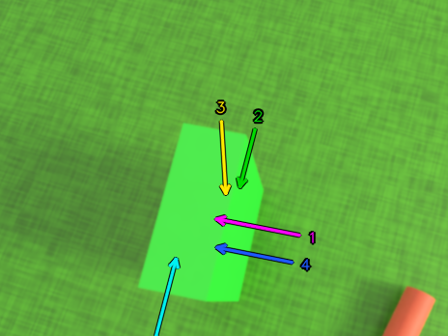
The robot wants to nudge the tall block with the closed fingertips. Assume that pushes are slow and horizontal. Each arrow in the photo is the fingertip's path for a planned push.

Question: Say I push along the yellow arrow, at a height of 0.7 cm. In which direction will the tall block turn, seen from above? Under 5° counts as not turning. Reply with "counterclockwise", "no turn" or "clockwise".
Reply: no turn

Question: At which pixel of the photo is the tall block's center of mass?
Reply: [215, 227]

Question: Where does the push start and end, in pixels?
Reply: From [221, 121] to [225, 193]
